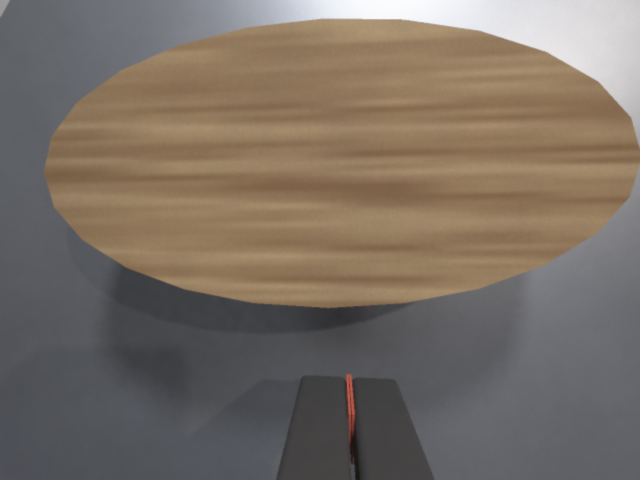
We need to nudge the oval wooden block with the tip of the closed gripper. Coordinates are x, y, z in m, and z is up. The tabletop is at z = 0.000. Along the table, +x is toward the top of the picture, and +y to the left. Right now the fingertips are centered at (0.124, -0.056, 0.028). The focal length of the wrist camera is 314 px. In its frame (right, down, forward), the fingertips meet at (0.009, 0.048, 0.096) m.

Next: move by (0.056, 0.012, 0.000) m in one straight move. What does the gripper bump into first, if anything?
The oval wooden block

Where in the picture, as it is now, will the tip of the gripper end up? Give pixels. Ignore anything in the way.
(309, 213)
